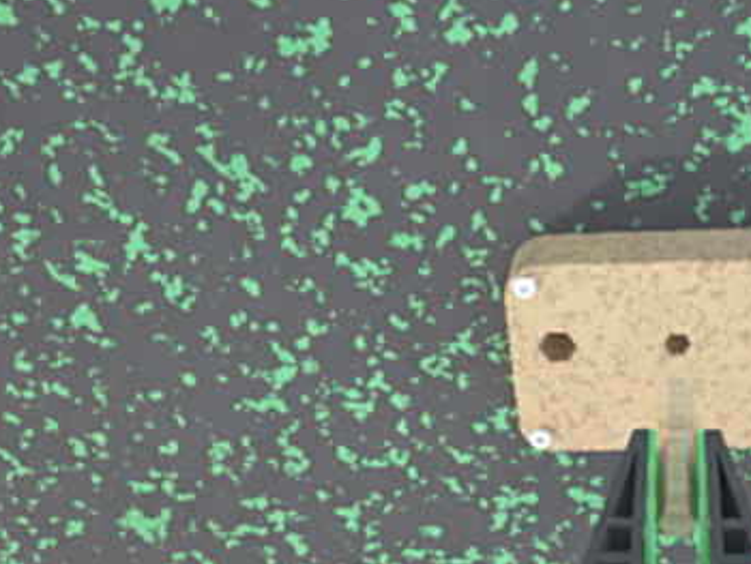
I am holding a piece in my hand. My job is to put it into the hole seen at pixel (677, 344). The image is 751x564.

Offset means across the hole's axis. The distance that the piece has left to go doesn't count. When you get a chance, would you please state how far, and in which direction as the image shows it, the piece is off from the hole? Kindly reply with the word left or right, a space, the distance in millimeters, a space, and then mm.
left 0.9 mm
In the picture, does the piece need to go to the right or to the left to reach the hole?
It needs to go to the right.
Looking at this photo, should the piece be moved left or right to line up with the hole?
It should be moved right.
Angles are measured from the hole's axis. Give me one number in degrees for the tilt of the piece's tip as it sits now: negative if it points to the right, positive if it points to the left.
-2°
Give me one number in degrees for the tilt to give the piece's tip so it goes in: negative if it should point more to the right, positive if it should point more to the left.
+2°
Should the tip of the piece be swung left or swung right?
It should be swung left.
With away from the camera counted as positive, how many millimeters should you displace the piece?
17.9 mm
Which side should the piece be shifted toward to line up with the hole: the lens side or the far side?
the far side
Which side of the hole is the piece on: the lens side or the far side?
the lens side
